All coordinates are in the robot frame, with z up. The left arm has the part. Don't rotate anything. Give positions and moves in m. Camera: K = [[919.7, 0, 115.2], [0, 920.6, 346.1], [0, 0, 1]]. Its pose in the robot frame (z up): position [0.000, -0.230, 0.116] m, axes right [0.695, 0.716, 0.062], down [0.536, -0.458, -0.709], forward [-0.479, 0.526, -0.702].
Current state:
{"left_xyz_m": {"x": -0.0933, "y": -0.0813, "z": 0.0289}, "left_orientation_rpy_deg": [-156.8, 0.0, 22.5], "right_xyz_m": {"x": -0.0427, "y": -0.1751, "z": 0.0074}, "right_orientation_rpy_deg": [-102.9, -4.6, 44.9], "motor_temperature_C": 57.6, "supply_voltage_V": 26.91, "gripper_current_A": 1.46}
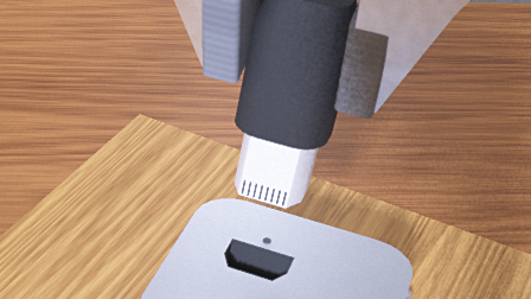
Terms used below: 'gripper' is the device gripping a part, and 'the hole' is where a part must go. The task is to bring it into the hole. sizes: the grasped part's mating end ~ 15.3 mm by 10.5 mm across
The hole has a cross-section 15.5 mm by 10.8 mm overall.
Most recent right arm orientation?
[-102.9, -4.6, 44.9]

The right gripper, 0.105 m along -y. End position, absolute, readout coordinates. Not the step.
{"x": -0.0427, "y": -0.2801, "z": 0.0074}

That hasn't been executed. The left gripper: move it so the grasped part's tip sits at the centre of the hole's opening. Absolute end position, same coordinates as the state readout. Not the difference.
{"x": -0.0923, "y": -0.0814, "z": 0.0098}
